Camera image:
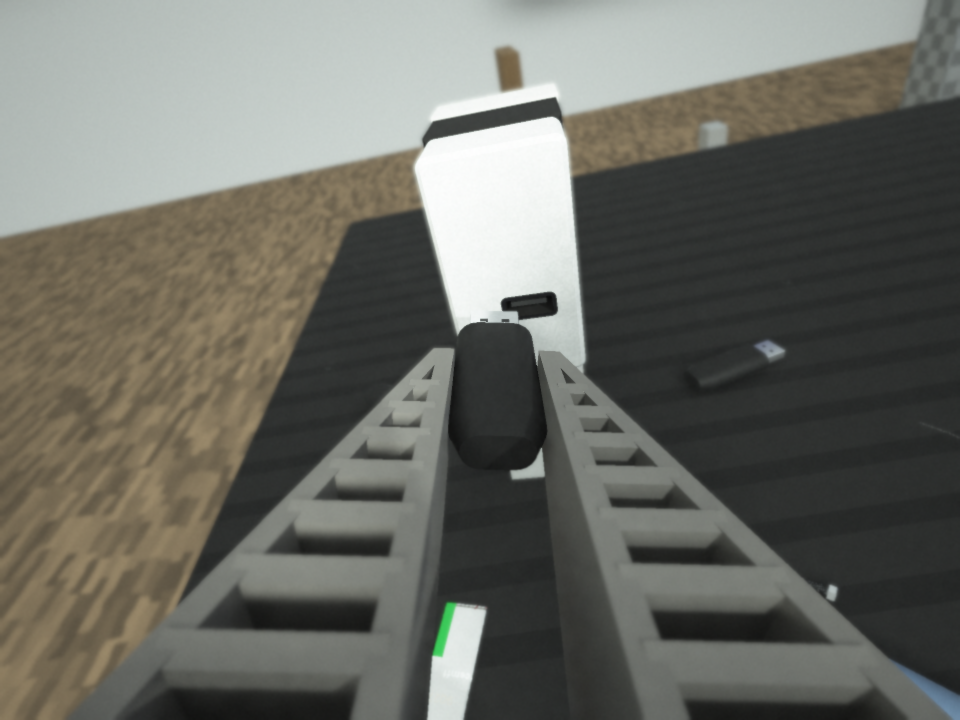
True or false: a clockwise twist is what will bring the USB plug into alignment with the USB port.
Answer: False
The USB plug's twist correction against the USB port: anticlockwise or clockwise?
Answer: The twist correction is anticlockwise.
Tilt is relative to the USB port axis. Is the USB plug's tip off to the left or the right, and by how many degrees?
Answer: The left, 3°
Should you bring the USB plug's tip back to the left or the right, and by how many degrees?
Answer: The right, 3°
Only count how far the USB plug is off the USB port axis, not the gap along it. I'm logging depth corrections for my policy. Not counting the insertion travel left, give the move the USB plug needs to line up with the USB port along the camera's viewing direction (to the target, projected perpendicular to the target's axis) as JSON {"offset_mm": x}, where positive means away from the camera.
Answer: {"offset_mm": 1.5}
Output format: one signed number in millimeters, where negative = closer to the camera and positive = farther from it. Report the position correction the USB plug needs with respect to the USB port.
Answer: 1.5
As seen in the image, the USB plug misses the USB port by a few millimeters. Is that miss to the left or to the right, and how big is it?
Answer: To the left, 9.3 mm
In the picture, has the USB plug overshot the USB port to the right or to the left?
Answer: It has overshot to the left.
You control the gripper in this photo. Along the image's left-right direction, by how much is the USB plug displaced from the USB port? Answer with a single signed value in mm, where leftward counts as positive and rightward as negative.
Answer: +9.3 mm
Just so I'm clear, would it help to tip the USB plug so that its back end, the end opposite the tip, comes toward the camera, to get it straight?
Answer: No
